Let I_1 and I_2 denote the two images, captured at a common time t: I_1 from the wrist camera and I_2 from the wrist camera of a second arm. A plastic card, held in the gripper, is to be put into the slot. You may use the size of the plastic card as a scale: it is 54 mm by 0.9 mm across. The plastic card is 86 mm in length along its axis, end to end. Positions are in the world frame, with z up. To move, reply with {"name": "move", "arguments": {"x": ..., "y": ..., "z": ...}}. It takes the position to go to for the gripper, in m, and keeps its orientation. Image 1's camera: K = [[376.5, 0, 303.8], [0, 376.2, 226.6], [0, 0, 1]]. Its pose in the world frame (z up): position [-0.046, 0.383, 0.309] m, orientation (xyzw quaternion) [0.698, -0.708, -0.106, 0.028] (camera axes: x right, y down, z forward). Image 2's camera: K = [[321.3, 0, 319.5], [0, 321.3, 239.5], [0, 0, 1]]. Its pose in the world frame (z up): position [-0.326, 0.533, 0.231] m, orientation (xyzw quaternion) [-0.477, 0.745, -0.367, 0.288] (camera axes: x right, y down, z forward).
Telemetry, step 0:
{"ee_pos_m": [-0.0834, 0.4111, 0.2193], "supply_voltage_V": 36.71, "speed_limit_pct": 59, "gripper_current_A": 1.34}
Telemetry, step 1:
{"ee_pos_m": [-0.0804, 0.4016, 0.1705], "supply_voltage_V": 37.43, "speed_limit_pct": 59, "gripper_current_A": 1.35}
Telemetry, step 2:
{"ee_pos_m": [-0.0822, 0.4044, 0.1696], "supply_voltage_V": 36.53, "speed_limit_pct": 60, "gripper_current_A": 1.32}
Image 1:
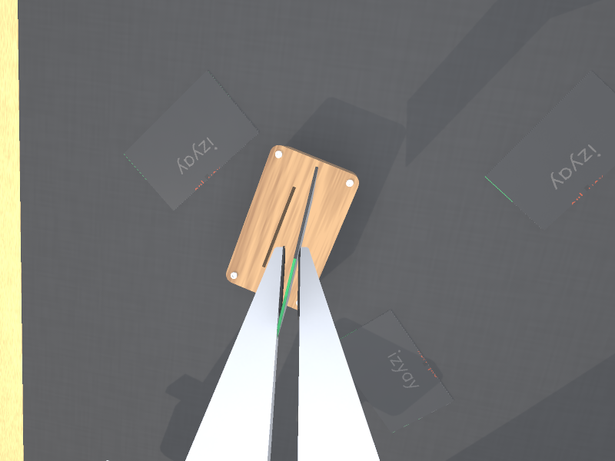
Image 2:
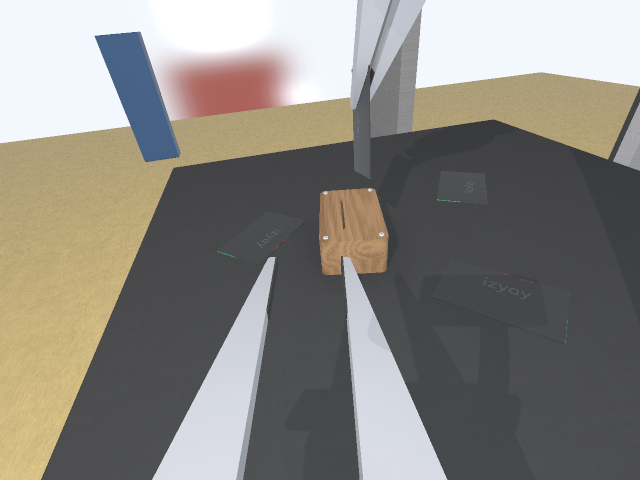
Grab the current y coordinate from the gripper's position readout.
0.4044 m
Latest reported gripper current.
1.32 A
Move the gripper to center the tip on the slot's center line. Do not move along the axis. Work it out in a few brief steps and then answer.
Now at [-0.0822, 0.4044, 0.1696]
Move by [0.0050, 0.0175, 0.0000]
x: -0.0822 + 0.0050 = -0.0772
y: 0.4044 + 0.0175 = 0.4219
z: 0.1696 + 0.0000 = 0.1696
Answer: {"name": "move", "arguments": {"x": -0.0772, "y": 0.4219, "z": 0.1696}}
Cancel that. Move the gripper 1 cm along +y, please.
{"name": "move", "arguments": {"x": -0.0822, "y": 0.4144, "z": 0.1696}}
